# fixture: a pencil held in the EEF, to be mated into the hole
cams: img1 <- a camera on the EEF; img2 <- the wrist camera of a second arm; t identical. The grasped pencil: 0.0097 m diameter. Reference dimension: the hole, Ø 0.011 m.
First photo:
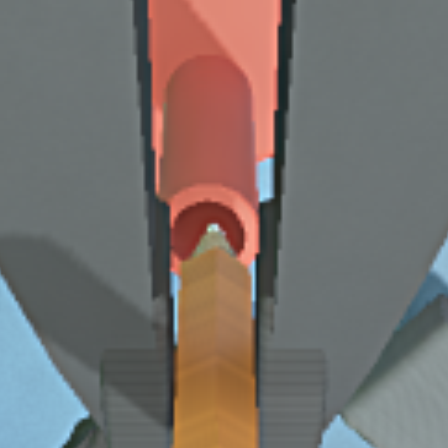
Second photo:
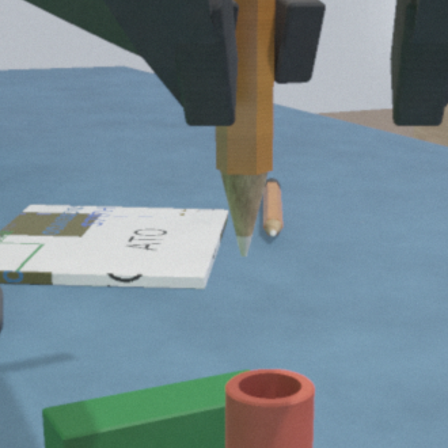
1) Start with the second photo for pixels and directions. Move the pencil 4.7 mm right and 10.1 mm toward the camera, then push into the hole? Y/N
Yes. It's already straight, so go ahead.

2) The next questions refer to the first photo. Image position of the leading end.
(213, 227)

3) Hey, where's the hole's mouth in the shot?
(207, 237)

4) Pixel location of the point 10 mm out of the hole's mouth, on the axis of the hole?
(207, 270)

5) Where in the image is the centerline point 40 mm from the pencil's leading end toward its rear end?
(213, 396)

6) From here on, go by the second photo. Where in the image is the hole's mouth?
(270, 385)

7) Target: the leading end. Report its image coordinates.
(243, 255)

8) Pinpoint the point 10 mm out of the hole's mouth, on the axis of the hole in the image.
(270, 331)

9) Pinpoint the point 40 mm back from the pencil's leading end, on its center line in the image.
(244, 16)

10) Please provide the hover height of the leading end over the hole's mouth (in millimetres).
20.2 mm

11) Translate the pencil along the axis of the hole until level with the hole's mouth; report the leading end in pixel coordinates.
(243, 362)

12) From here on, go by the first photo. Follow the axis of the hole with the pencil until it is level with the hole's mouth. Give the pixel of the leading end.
(213, 161)
